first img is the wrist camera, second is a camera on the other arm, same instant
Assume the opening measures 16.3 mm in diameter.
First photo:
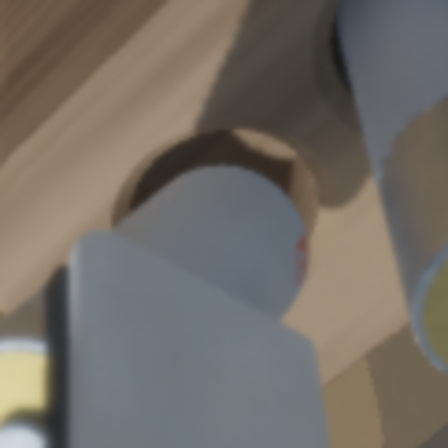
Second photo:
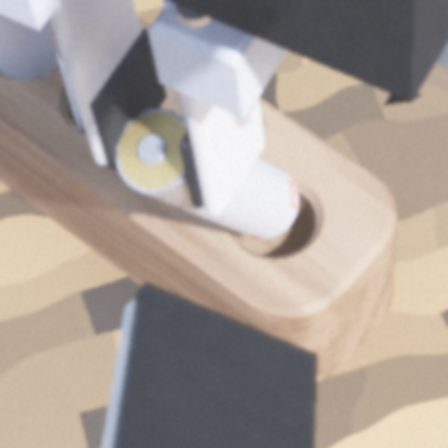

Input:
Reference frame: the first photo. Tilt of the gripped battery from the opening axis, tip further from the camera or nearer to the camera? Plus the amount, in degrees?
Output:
Further, 23°
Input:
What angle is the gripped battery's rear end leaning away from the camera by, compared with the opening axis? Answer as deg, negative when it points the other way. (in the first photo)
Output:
-23
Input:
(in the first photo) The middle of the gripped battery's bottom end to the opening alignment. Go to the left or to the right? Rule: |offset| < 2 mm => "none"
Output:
none
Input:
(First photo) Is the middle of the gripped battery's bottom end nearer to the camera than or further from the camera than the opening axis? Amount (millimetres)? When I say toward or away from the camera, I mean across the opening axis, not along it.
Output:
Nearer, 1.9 mm
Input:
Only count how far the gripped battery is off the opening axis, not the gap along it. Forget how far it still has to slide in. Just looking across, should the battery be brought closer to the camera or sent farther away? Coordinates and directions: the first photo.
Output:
farther away
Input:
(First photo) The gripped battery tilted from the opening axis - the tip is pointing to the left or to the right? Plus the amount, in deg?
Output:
Right, 15°
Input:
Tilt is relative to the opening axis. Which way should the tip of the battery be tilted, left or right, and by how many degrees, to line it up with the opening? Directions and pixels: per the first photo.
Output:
Left, 15 degrees
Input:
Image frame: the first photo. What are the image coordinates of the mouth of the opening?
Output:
[225, 224]
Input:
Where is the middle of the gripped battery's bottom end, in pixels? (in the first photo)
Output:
[223, 252]
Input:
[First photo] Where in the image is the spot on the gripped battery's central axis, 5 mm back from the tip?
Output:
[208, 267]
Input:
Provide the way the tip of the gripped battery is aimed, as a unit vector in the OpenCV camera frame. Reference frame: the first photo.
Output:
[0.33, -0.40, 0.85]
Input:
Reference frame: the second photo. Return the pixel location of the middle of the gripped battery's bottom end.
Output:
[264, 202]
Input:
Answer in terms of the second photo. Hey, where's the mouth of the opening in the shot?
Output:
[275, 217]
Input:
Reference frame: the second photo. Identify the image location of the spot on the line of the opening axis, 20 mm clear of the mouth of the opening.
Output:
[269, 161]
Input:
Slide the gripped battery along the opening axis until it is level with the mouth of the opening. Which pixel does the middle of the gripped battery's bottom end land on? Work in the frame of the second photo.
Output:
[266, 221]
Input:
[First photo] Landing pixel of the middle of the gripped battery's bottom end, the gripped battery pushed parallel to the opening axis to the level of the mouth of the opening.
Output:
[217, 205]
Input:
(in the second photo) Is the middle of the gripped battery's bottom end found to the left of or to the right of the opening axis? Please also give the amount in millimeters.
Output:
Left, 1.8 mm
